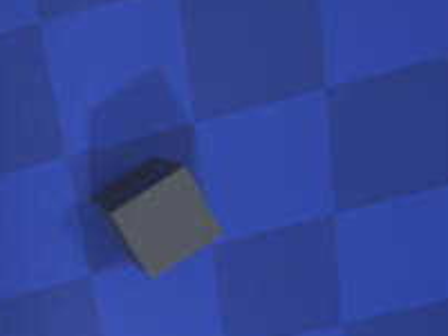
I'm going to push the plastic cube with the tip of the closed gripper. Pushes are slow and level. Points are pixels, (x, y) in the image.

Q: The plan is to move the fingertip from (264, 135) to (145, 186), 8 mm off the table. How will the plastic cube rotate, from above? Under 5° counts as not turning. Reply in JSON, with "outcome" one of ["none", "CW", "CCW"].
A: {"outcome": "CCW"}
